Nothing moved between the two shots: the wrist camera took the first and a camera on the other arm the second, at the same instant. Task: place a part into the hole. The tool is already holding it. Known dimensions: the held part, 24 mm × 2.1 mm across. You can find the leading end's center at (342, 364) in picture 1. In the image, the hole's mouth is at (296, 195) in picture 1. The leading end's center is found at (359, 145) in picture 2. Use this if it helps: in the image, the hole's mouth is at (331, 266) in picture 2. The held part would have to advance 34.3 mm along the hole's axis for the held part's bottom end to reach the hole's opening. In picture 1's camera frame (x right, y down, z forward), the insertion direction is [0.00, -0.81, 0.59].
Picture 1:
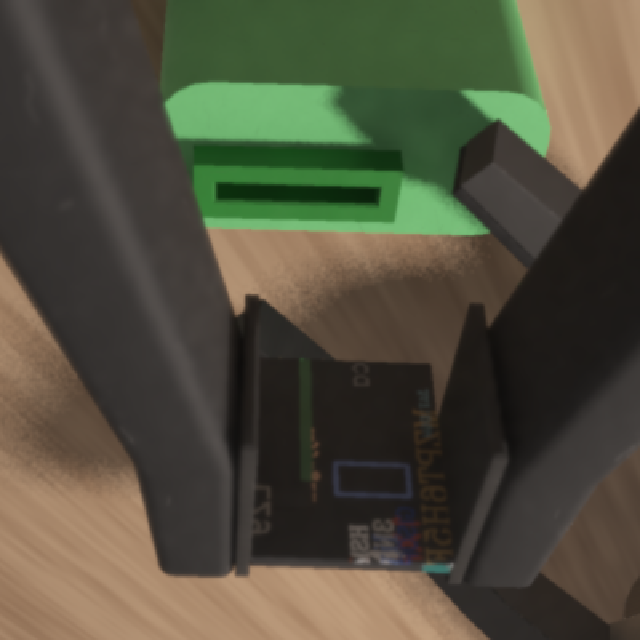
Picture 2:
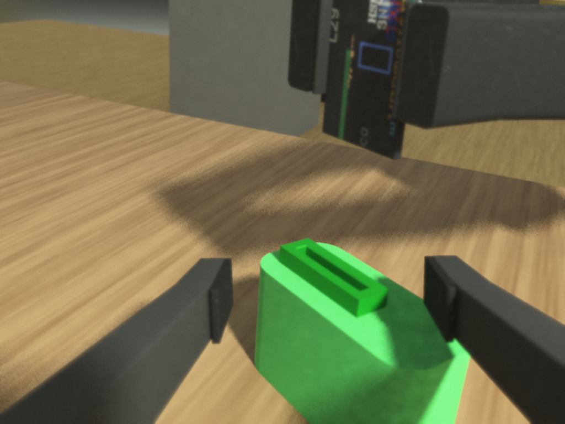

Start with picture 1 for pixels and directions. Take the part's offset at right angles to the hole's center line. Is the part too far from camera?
Yes
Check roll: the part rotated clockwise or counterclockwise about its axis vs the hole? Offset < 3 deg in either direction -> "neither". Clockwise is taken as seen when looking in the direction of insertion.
neither
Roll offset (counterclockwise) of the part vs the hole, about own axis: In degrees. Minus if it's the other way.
0
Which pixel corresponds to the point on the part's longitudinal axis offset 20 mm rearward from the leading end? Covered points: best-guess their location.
(347, 483)
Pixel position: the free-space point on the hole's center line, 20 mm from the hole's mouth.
(300, 285)
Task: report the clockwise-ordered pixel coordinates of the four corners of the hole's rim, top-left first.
(215, 183), (379, 188), (376, 205), (215, 201)
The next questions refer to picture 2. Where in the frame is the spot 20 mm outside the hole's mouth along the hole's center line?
(339, 194)
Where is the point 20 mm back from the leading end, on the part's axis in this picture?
(368, 55)
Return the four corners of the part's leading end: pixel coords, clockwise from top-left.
(322, 132), (328, 131), (400, 159), (393, 160)
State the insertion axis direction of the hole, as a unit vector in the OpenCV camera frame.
[-0.07, 0.91, 0.40]
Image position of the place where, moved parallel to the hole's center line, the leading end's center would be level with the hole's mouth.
(343, 276)
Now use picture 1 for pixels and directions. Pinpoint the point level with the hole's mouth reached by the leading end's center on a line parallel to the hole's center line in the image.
(330, 199)
